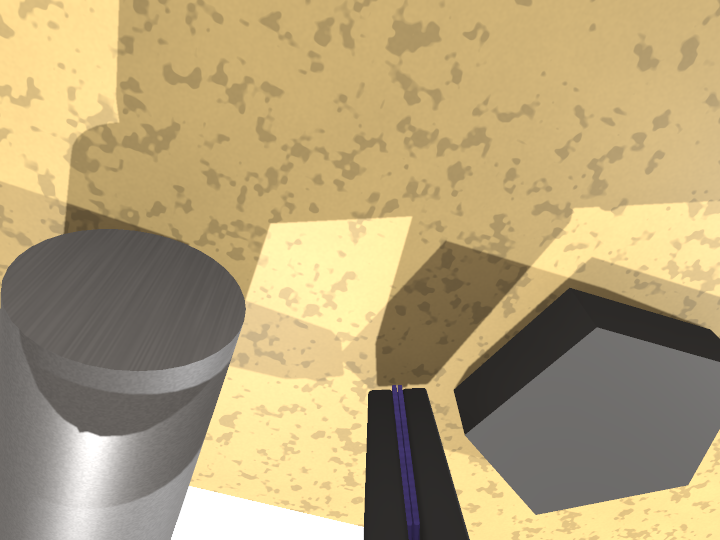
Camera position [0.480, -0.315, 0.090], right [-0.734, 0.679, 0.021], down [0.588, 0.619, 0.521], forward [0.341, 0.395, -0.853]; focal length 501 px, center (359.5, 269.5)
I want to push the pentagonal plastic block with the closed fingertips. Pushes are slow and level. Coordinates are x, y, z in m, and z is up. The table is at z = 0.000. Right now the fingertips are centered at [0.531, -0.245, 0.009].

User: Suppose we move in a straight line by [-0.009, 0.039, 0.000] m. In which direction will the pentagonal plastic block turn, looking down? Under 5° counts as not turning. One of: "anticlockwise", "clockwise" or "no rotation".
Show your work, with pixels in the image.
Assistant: The push goes from [397, 407] to [526, 468].
In the image, it goes mostly right.
The center of mass is at [592, 410]. Projected to the push's height, it's at [595, 416].
The push's line passes below the center of mass.
Pushing right, below the center of mass, turns it counterclockwise.
Answer: anticlockwise

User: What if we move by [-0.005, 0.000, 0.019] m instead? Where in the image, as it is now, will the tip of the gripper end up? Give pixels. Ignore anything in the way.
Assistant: [423, 470]
